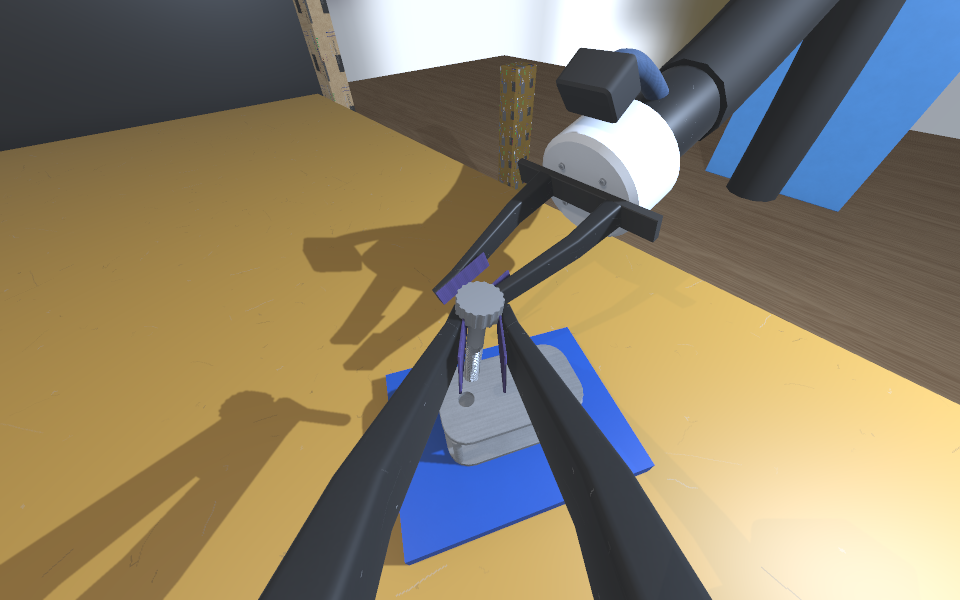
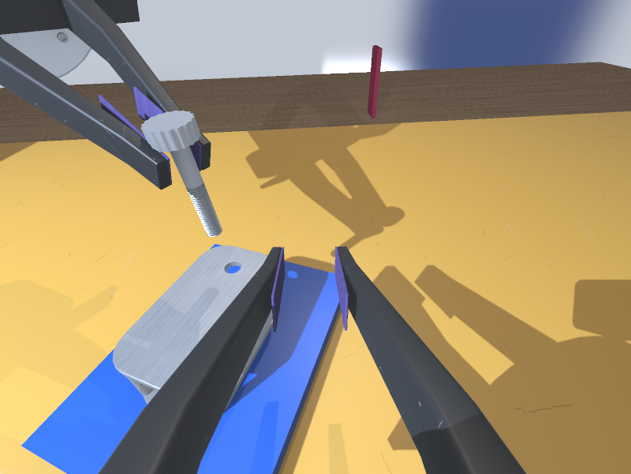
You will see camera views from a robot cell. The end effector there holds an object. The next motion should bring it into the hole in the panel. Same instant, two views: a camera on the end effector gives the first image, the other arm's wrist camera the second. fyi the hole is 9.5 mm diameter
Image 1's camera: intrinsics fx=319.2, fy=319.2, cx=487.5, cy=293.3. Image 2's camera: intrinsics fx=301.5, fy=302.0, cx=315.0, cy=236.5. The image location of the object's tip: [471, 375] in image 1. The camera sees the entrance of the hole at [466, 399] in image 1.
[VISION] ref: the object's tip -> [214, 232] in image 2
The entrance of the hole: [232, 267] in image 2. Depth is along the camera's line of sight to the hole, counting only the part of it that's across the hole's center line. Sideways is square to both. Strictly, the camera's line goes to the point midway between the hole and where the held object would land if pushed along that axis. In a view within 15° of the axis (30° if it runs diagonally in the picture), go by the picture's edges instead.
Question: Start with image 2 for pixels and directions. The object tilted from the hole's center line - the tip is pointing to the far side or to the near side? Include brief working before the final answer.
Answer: If it were straight, the object would be seen about 55° from end-on
It's seen about 51° from end-on
Its back end leans 55 - 51 = 4° to the near side, so its tip points to the far side
So: far side
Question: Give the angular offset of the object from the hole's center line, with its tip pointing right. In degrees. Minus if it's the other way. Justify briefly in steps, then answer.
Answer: Tip at [214, 232]
50 mm back along its center line: [175, 137]
If it were straight, that would be at [185, 132]
The difference has a component of 11.1 px left
At about 2.71 px/mm, that's 11.1 / 2.71 = 4.1 mm
Its back end leans asin(4.1 / 50) = 5° that way, so its tip points right
So: 5
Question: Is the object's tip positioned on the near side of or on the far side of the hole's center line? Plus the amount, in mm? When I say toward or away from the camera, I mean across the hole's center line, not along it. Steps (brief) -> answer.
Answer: Image 2: tip at [214, 232], hole at [232, 267]
Image 1: tip at [471, 375], hole at [466, 399]
Let g be the gap along the axis, d the offset away from image 2's camera, and s the offset to the right in image 2
s ≈ -3.9 mm
In image 2 it looks 19.5 mm out along the axis: 0.74 g + 0.67 d + 0.01 s = 19.5
In image 1 it looks 11.1 mm out along the axis: 0.45 g - 0.71 d + 0.54 s = 11.1
Solving: g = 27.5 mm, d = -1.2 mm
So: 1.2 mm to the near side
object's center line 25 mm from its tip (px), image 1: [474, 346]
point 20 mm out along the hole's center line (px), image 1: [464, 381]
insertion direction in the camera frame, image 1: [0.00, 0.71, 0.71]
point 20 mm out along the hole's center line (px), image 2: [225, 240]
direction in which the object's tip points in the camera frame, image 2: [0.08, 0.72, 0.69]
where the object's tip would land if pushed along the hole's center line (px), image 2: [226, 270]
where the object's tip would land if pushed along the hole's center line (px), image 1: [473, 400]
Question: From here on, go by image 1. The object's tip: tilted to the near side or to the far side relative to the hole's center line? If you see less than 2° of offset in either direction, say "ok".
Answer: ok
